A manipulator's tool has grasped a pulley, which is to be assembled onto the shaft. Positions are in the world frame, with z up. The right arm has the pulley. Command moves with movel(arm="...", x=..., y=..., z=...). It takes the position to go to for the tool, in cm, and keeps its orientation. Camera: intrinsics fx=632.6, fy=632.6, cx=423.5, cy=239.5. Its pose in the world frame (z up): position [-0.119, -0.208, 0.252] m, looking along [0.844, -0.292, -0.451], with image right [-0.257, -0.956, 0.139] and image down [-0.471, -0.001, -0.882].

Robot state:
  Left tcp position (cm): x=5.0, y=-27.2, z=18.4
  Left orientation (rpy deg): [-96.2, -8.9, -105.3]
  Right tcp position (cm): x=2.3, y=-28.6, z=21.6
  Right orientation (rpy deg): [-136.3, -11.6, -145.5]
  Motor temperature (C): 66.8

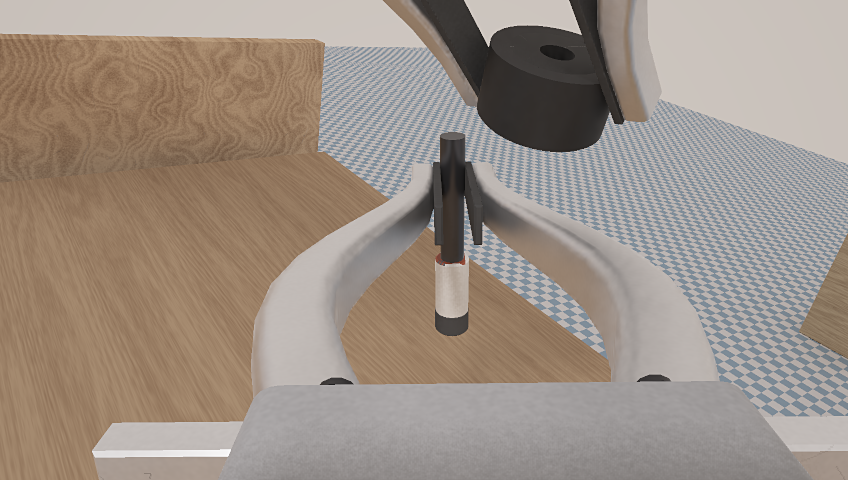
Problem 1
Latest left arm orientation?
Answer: [-96.2, -8.9, -105.3]
